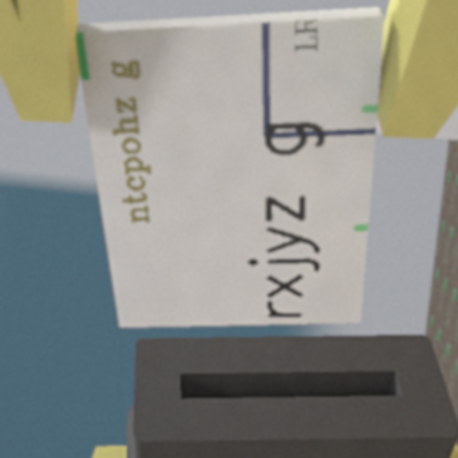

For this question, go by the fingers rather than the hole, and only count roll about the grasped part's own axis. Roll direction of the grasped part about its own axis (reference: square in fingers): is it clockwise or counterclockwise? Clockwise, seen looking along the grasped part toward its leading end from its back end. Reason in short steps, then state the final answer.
Across its leading end, its midline runs from [121, 321] to [359, 316]
Square in the fingers, that would run from [120, 324] to [358, 313]
So it's rolled about 2° clockwise
Final answer: Clockwise
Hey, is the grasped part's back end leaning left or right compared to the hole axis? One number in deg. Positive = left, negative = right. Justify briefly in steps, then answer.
Leading end at [238, 319]
30 mm back along its center line: [227, 43]
If it were straight, that would be at [259, 62]
The difference has a component of 36.2 px left
At about 12.81 px/mm, that's 36.2 / 12.81 = 2.8 mm
Its back end leans asin(2.8 / 30) = 5° that way, so its leading end points right
Final answer: +5
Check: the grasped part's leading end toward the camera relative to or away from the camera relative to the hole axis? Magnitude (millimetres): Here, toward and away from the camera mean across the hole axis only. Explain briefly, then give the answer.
Leading end at [238, 319], hole at [289, 384]
Gap along the axis ≈ 14.5 mm
Pushed straight in, it lands at [231, 402]
Its miss has a component of 27.2 px toward the camera
Scale that way ≈ 7.36 px/mm
Offset = 27.2 / 7.36 = 3.7 mm
Final answer: 3.7 mm toward
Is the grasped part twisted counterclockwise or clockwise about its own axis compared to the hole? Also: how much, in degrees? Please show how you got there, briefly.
Across its leading end, its midline runs from [121, 321] to [359, 316]
Matched to the hole, that would run from [120, 326] to [357, 311]
So it's rolled about 4° clockwise
Final answer: 4 deg clockwise
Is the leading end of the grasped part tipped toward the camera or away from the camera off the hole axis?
Toward
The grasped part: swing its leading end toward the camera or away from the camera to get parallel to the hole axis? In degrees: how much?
6 deg away
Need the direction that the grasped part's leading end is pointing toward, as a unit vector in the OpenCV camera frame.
[0.08, 0.83, 0.55]
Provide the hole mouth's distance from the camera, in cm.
9.4 cm
